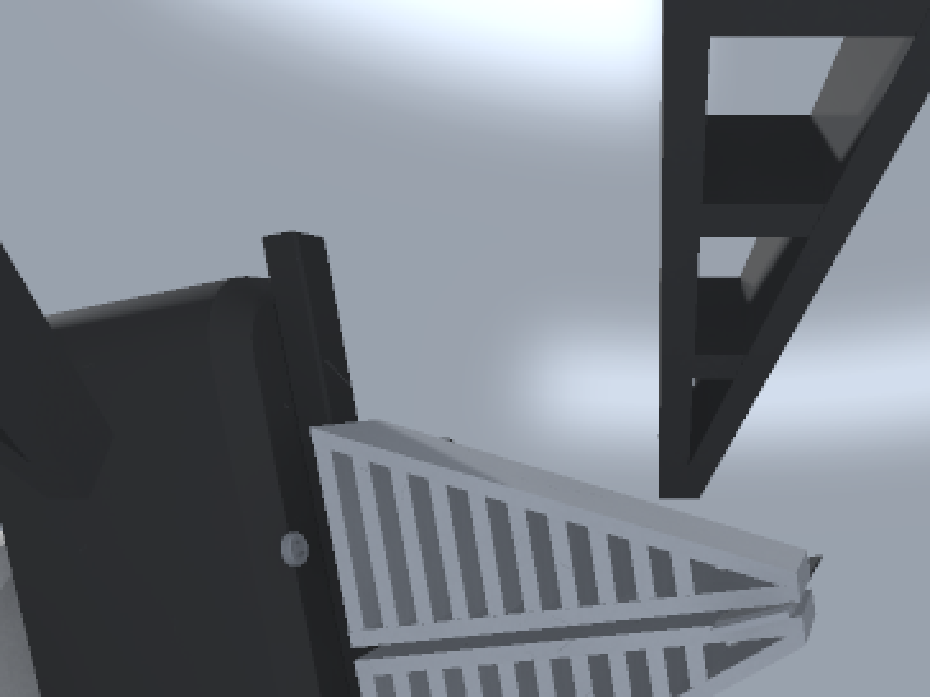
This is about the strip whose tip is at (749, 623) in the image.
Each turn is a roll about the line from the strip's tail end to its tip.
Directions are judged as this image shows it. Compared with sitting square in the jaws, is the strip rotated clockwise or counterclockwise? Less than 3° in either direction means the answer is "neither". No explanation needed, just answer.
counterclockwise
